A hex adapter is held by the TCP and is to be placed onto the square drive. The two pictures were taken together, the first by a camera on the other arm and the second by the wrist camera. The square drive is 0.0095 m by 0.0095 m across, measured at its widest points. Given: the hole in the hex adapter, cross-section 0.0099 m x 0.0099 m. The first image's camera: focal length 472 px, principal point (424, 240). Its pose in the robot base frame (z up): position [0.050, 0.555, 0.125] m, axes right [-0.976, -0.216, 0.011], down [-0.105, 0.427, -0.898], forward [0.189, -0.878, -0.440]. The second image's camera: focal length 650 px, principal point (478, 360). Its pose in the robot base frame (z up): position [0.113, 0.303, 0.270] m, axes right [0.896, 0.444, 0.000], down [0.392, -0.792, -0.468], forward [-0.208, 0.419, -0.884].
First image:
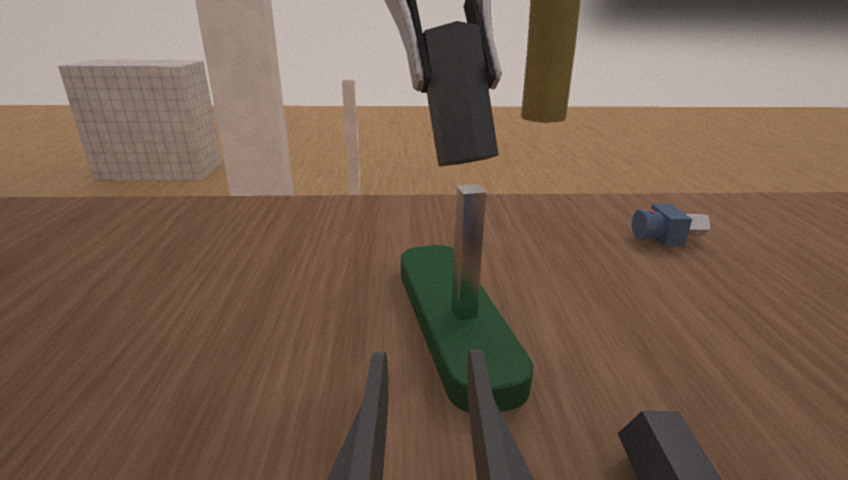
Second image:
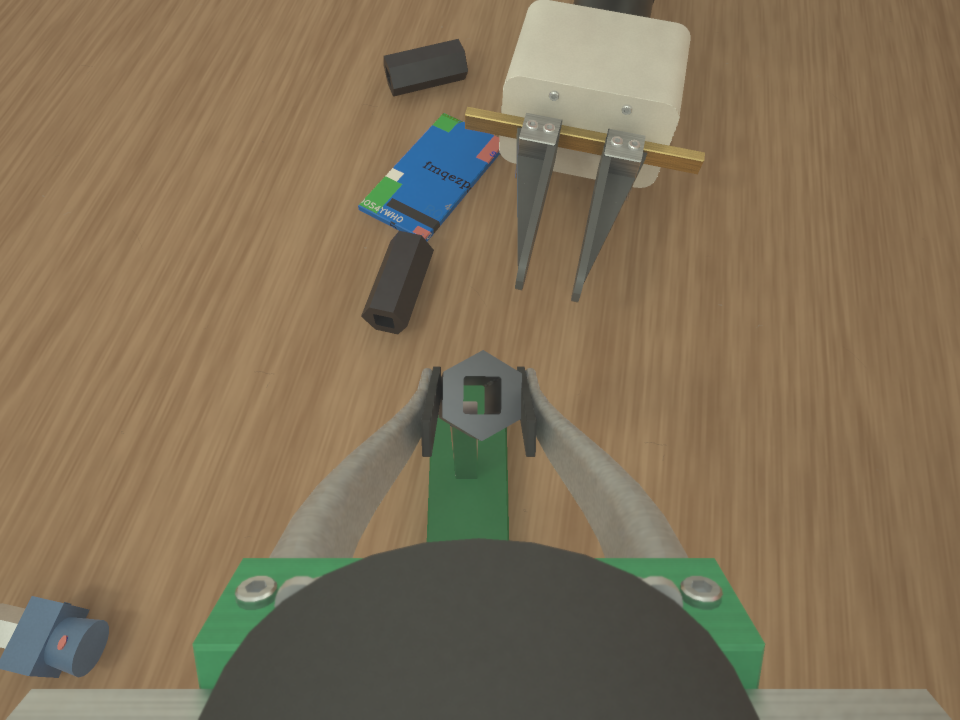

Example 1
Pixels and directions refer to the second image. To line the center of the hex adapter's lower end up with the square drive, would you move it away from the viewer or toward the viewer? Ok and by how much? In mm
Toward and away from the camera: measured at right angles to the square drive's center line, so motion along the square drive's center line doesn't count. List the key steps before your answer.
The second image: lower end at (469, 400), square drive at (463, 414)
The first image: lower end at (468, 161), square drive at (471, 188)
Let g be the gap along the axis, d the offset away from the second image's camera, and s the offset to the right in the second image
s ≈ 2.1 mm
In the second image it looks 4.5 mm out along the axis: 0.39 g + 0.92 d - 0.01 s = 4.5
In the first image it looks 10.3 mm out along the axis: 0.94 g - 0.31 d - 0.13 s = 10.3
Solving: g = 11.3 mm, d = 0.1 mm
Answer: toward, 0.1 mm
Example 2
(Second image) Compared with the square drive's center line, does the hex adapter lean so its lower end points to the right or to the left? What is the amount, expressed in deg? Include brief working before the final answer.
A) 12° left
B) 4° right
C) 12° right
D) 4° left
Lower end at (469, 400)
30 mm back along its center line: (476, 397)
If it were straight, that would be at (468, 357)
The difference has a component of 6.9 px to the right
At about 3.47 px/mm, that's 6.9 / 3.47 = 2.0 mm
Its top leans asin(2.0 / 30) = 4° that way, so its lower end points to the left
Answer: D
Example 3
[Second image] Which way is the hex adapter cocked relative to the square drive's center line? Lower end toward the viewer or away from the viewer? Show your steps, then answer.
Lower end at (469, 400)
30 mm back along its center line: (476, 397)
If it were straight, that would be at (468, 357)
The difference has a component of 36.4 px toward the viewer
At about 3.11 px/mm, that's 36.4 / 3.11 = 11.7 mm
Its top leans asin(11.7 / 30) = 23° that way, so its lower end points away from the viewer
Answer: away
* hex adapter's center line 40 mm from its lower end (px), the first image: (451, 54)
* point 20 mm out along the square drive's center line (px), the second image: (462, 389)
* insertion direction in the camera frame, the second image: [0.00, 0.47, 0.88]
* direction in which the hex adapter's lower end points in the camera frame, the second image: [-0.08, 0.09, 0.99]
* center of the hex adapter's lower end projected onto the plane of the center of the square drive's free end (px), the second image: (470, 413)
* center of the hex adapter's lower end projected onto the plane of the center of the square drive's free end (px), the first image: (466, 189)
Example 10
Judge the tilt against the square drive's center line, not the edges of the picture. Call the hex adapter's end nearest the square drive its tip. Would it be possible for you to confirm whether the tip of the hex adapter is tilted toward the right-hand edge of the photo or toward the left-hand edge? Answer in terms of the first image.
It is tilted toward the right-hand edge.
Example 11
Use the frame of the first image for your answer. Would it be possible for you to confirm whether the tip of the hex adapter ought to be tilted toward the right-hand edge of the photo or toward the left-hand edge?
It ought to be tilted toward the left-hand edge.
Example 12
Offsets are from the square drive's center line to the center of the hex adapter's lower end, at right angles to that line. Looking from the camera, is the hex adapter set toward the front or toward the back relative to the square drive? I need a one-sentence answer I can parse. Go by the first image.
It is set toward the front.
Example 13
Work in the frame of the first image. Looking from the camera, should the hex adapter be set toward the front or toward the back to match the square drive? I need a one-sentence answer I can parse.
It should be set toward the back.
